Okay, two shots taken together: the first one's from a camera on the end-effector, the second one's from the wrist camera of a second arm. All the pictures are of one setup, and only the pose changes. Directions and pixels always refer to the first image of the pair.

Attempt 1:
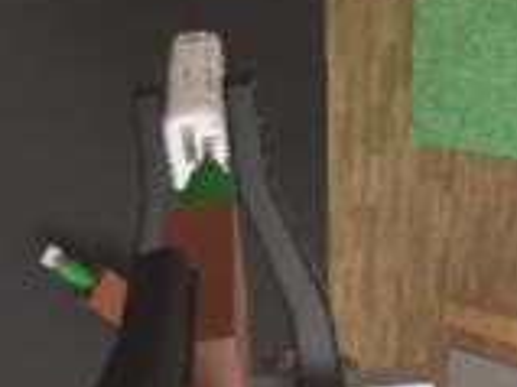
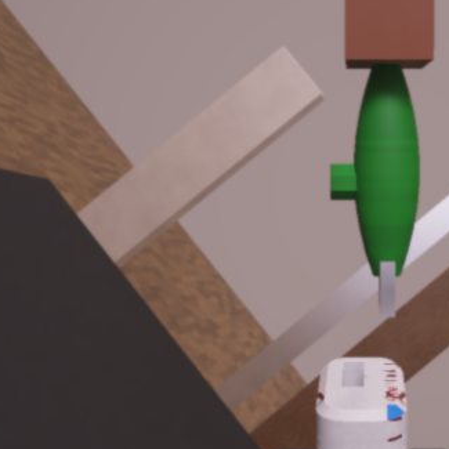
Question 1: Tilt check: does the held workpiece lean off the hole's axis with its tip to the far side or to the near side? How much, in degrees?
far side, 3.2°
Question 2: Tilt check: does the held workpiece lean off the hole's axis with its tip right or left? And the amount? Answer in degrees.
right, 0.8°
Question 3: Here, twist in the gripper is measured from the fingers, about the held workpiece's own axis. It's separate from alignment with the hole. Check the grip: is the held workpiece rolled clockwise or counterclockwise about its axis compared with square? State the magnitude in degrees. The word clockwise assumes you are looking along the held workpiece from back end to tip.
clockwise, 10.4°
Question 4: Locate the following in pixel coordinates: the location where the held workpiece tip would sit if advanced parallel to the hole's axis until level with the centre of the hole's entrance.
[210, 132]
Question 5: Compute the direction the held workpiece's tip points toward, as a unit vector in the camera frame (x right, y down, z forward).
[0.02, -0.56, 0.83]
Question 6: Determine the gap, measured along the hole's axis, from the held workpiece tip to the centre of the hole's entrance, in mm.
10.6 mm

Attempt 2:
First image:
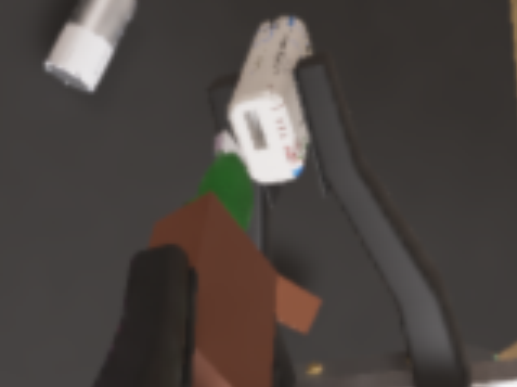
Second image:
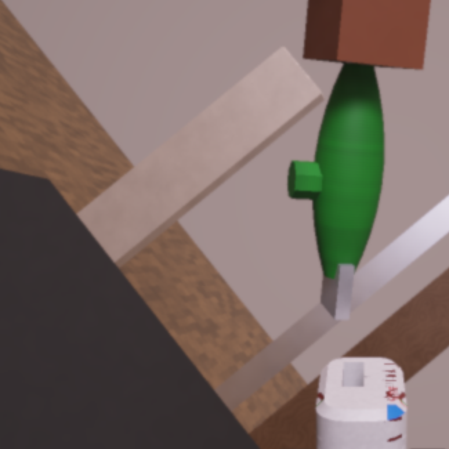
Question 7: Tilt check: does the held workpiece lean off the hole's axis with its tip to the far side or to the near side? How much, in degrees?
far side, 3.3°
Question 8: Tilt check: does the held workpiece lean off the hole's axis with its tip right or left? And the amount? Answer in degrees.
left, 4.6°
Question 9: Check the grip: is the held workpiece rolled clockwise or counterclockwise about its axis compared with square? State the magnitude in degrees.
counterclockwise, 17.7°
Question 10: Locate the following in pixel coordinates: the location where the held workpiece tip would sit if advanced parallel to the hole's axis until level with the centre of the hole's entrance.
[240, 127]
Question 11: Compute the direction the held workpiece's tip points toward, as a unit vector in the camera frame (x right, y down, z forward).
[0.10, -0.58, 0.81]
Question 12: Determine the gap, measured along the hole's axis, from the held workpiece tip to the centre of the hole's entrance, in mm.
10.8 mm

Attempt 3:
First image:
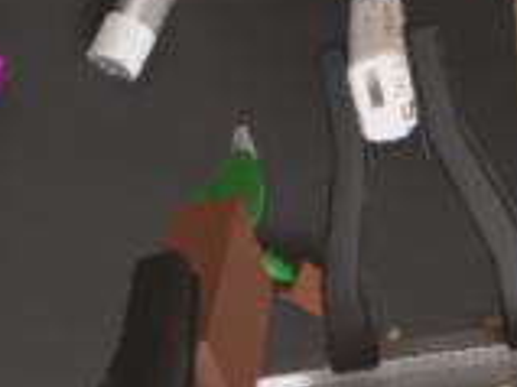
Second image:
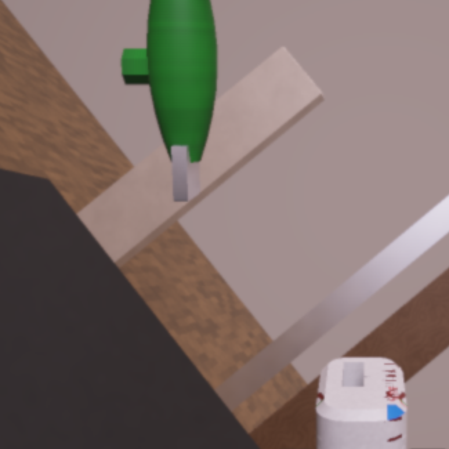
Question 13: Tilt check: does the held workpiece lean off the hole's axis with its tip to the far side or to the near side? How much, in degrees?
0.0°
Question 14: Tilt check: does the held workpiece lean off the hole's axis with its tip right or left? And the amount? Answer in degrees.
0.0°
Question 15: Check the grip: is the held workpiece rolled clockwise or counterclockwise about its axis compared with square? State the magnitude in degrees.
0.0°
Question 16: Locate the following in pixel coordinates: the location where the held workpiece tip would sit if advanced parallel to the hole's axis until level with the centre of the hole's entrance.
[259, 90]
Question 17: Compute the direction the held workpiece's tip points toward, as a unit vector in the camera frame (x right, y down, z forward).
[0.15, -0.59, 0.79]
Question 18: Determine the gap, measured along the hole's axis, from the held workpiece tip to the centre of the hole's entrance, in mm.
29.9 mm

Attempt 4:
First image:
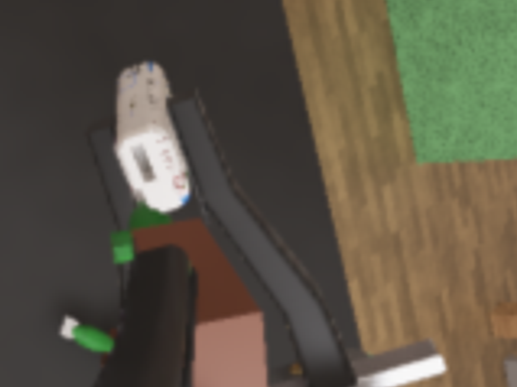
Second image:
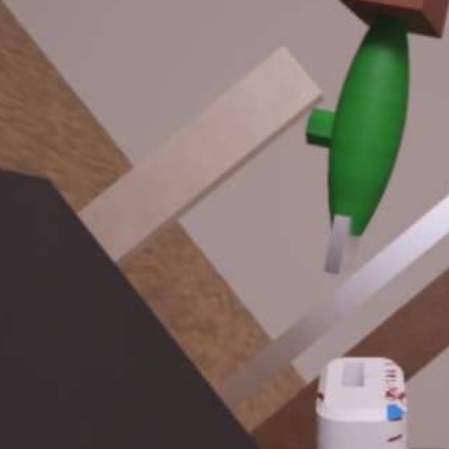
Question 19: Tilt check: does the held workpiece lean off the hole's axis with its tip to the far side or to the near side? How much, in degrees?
far side, 9.0°
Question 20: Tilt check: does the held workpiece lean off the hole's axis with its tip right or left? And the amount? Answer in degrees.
left, 9.2°
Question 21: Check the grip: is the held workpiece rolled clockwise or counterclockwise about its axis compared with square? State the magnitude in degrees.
clockwise, 14.7°
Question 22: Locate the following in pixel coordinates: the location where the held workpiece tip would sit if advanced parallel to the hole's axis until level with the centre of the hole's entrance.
[137, 173]
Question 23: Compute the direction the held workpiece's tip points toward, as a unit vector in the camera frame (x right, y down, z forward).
[-0.23, -0.39, 0.89]
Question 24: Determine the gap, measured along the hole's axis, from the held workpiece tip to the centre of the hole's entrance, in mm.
19.1 mm

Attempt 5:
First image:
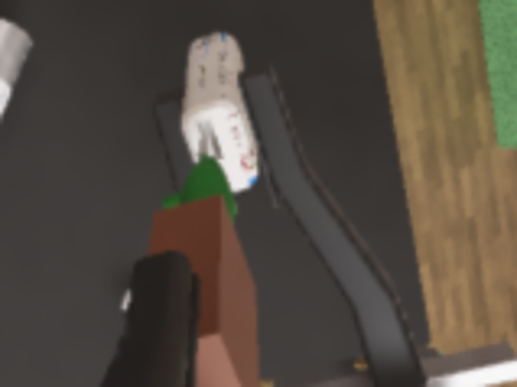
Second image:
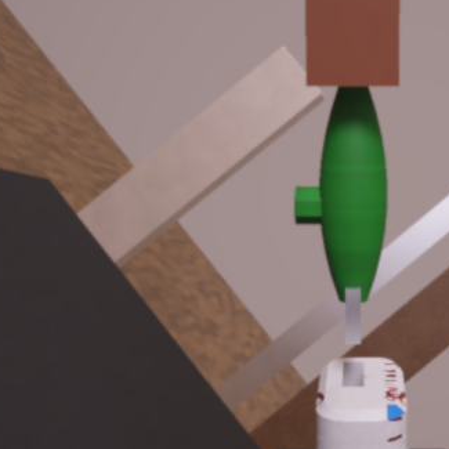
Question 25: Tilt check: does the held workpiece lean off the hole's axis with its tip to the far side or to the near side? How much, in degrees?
0.0°
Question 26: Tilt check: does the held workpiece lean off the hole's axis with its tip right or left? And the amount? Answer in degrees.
0.0°
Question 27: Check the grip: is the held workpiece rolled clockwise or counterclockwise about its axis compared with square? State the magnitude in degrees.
0.0°
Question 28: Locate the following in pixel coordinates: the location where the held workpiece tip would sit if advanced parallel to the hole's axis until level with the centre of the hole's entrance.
[210, 140]
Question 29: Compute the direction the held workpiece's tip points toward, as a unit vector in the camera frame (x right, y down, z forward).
[0.02, -0.56, 0.83]
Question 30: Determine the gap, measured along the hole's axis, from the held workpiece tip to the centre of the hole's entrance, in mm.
7.1 mm

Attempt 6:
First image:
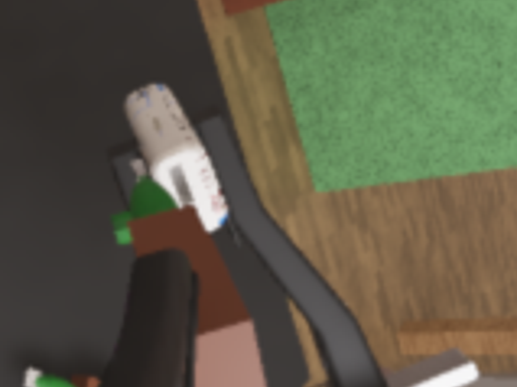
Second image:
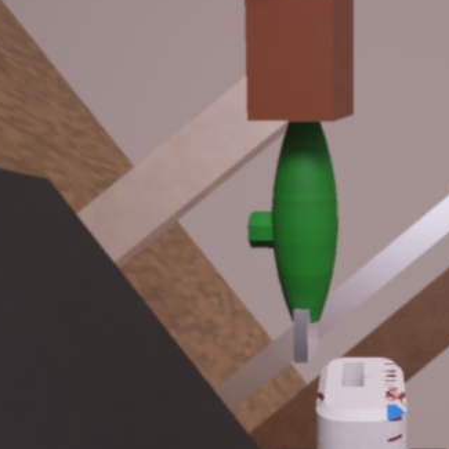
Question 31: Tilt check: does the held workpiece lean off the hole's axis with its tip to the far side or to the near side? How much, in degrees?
0.0°
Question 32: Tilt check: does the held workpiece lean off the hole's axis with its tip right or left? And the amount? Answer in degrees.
0.0°
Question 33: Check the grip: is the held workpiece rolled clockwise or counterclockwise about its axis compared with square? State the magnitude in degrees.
clockwise, 7.2°
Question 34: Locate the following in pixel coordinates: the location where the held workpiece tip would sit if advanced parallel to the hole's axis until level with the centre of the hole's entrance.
[140, 175]
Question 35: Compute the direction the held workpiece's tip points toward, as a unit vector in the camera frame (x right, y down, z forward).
[-0.22, -0.48, 0.85]
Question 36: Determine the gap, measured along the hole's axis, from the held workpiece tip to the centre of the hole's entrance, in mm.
1.4 mm
